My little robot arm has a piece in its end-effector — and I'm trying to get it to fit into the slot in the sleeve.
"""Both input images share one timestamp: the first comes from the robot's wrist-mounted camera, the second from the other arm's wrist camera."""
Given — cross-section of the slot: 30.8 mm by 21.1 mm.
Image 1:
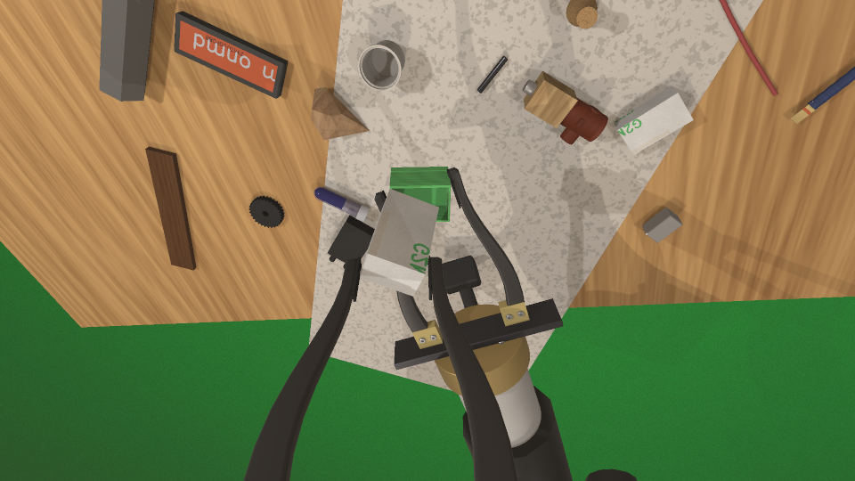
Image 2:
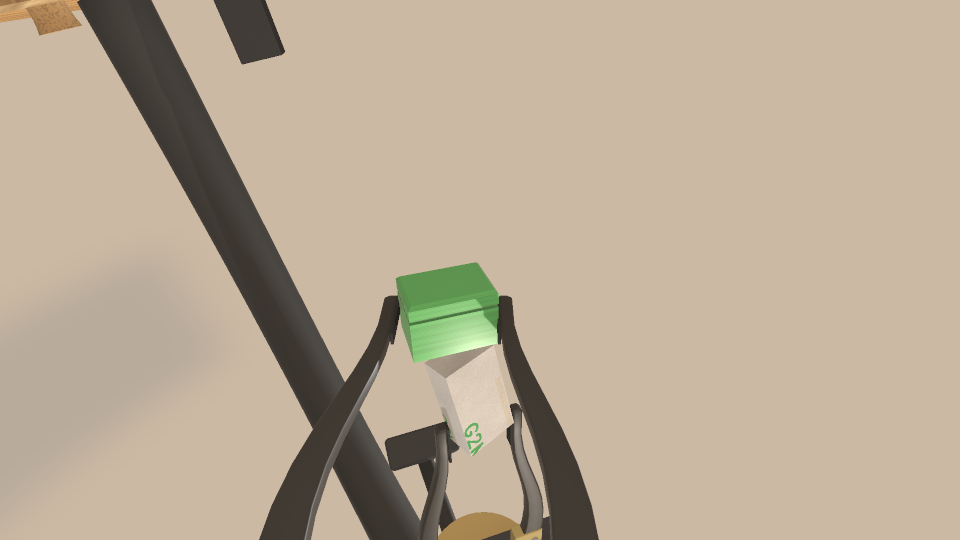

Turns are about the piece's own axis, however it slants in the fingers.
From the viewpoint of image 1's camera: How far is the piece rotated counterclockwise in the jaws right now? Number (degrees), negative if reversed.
-20.0
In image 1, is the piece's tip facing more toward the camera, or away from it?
Away
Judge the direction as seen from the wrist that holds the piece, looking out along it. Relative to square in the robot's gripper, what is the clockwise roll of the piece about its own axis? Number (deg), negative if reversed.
20.0
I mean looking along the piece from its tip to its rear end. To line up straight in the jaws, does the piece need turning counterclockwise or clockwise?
Clockwise
